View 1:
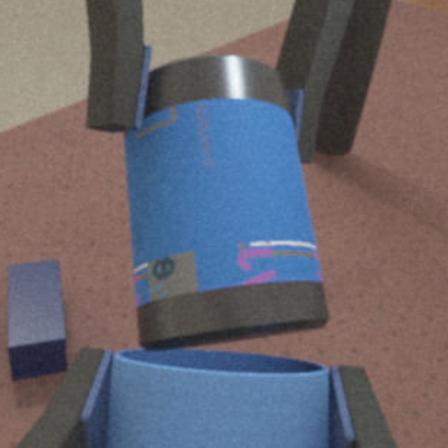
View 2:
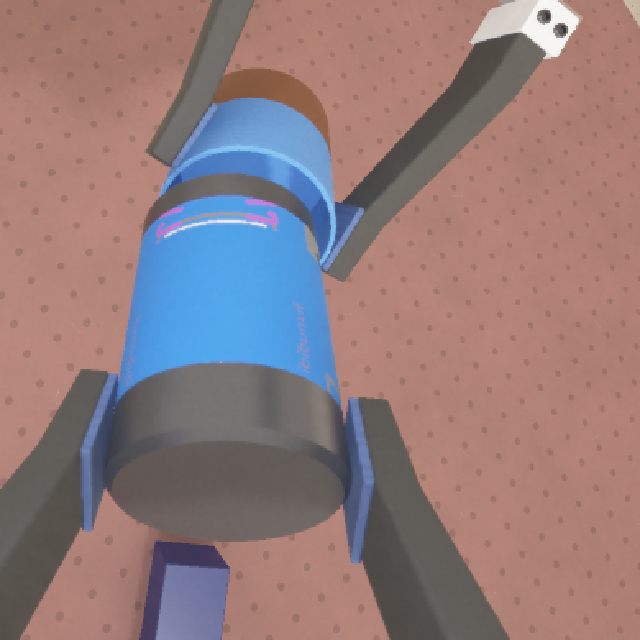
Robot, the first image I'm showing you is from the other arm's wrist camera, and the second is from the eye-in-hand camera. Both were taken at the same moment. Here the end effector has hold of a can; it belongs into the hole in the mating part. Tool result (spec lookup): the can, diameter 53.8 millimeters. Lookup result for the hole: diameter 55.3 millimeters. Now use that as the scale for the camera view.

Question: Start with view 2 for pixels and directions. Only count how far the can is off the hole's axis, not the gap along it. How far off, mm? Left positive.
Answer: 4.4 mm
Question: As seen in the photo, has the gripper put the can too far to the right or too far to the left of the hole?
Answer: It has put it too far to the left.
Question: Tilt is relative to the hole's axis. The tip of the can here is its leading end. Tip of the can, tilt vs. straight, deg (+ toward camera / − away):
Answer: 9°
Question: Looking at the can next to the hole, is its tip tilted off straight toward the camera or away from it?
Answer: Its tip is tilted off toward the camera.
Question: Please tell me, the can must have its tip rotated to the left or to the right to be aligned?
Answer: To the right.
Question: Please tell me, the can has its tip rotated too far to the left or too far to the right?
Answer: Too far to the left.
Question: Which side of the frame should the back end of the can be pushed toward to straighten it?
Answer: Left
